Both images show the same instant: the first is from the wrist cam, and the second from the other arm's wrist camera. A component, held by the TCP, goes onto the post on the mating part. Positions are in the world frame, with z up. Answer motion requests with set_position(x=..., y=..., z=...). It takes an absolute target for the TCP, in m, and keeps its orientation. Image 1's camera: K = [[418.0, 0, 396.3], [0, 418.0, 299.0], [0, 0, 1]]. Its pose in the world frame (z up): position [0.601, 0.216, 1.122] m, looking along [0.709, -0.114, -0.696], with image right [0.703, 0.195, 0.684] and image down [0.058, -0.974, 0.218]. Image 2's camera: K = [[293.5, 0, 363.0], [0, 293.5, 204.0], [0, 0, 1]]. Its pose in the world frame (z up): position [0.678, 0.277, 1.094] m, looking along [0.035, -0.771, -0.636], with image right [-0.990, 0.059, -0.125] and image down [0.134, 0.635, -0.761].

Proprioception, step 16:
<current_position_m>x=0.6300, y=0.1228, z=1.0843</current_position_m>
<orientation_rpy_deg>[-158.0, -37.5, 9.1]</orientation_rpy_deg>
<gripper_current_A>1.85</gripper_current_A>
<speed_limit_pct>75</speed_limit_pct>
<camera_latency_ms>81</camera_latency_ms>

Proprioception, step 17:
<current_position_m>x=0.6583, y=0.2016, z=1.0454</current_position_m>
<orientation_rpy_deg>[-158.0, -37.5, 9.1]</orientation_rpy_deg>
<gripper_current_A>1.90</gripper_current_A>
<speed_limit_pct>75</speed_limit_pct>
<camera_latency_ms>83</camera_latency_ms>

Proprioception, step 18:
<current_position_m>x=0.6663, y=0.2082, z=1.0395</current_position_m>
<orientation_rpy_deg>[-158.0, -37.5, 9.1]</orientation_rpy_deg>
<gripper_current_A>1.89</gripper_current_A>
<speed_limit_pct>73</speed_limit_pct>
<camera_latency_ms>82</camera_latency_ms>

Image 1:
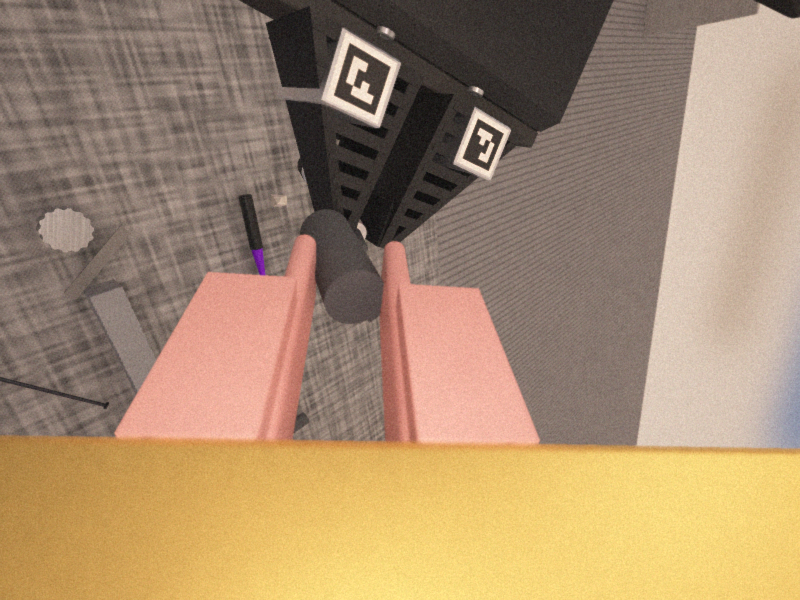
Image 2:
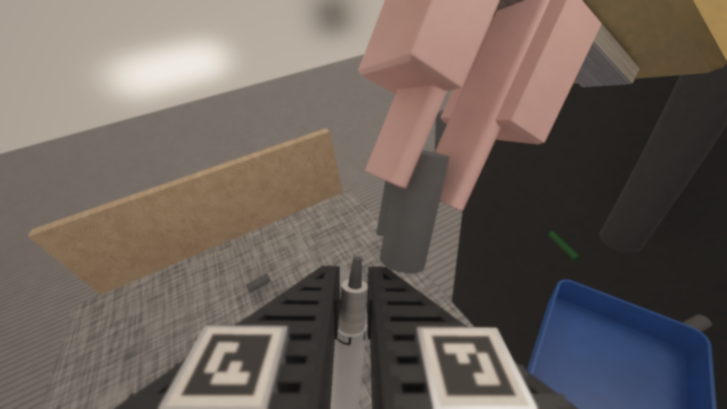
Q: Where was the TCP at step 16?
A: x=0.6300, y=0.1228, z=1.0843
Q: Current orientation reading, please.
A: [-158.0, -37.5, 9.1]
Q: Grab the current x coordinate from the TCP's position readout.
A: 0.6663
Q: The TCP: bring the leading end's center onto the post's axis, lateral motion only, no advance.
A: set_position(x=0.6802, y=0.2053, z=1.0417)
